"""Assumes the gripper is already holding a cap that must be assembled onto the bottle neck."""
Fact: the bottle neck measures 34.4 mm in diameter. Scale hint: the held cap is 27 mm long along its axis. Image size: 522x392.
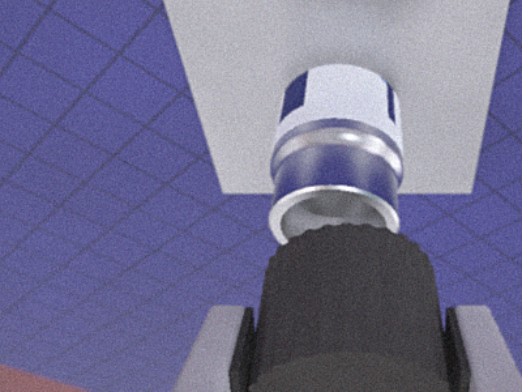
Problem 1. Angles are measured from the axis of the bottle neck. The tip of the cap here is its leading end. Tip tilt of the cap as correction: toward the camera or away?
As correction, the tip should be tilted 7° toward the camera.
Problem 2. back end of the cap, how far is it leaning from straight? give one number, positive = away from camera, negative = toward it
-7°
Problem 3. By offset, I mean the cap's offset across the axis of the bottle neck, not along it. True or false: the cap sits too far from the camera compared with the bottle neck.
False
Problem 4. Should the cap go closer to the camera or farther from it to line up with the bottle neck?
Farther
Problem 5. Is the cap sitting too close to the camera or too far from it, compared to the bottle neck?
Too close
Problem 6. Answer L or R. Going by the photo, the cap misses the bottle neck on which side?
R
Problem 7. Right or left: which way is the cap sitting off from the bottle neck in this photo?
right
